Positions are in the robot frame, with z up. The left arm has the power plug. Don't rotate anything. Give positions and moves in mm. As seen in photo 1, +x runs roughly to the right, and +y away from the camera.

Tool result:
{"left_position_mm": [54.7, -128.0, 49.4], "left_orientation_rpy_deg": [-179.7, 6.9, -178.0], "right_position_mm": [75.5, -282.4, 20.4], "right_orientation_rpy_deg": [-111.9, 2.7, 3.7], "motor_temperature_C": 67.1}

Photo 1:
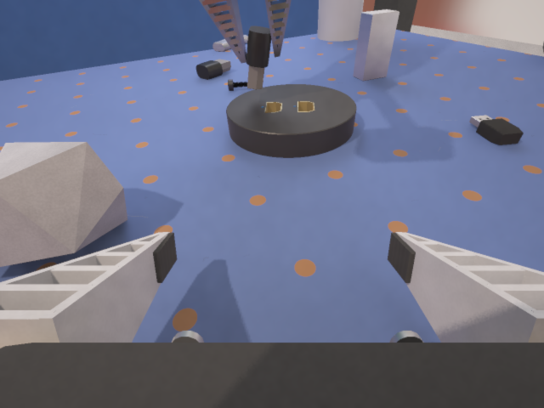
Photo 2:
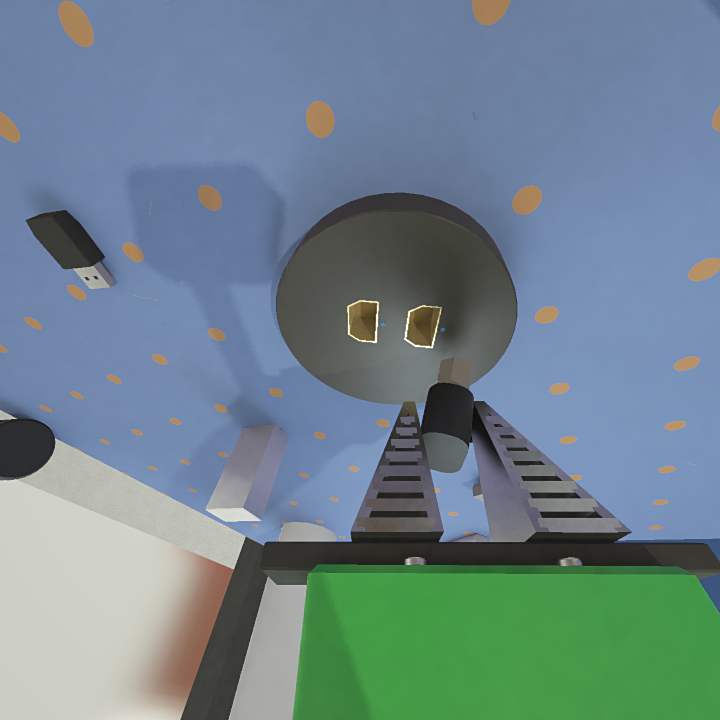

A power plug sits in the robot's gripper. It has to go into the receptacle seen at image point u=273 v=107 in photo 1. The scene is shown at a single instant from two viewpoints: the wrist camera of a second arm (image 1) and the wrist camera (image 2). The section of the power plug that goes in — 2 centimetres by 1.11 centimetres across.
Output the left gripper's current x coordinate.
54.7 mm
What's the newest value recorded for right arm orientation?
[-111.9, 2.7, 3.7]
